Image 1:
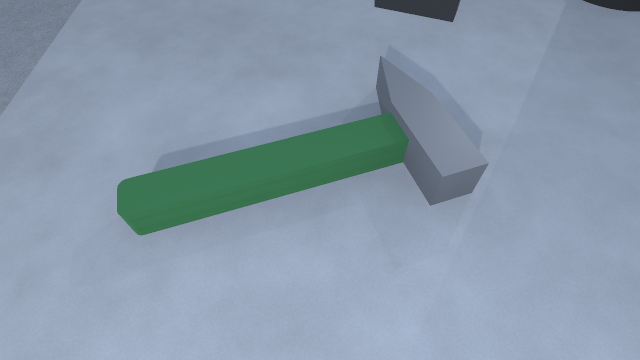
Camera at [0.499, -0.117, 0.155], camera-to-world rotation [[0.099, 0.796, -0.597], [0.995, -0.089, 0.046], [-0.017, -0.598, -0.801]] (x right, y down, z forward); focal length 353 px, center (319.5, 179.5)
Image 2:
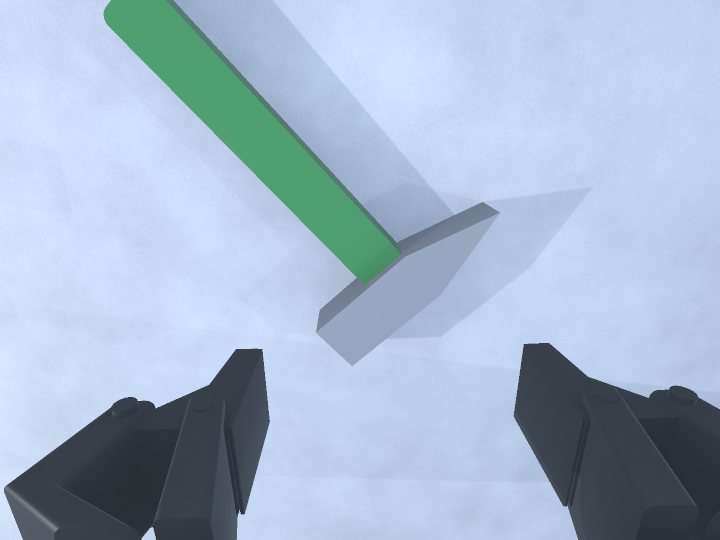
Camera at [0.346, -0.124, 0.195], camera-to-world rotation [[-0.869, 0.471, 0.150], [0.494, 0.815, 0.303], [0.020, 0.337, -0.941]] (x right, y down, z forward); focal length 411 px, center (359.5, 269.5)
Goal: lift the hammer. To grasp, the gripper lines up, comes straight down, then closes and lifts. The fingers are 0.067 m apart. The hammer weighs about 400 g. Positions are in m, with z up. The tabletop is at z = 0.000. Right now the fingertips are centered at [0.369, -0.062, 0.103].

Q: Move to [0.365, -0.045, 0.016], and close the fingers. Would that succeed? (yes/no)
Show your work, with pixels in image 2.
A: Open fingertips: [328, 298] and [469, 296]
Their height above the table: 0.016 m
Way in: a finger hits the hammer at [327, 328].
Answer: no
